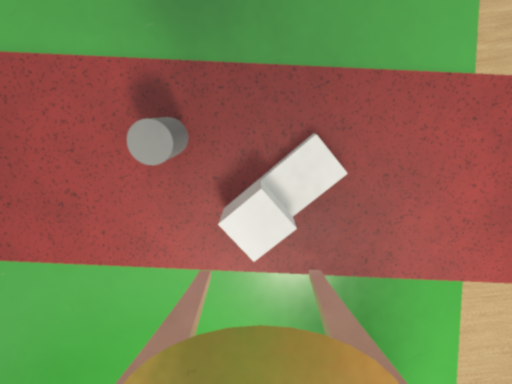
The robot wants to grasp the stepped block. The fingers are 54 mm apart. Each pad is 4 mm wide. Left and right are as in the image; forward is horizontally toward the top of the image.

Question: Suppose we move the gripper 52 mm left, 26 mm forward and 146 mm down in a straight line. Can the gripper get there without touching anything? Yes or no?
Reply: Yes
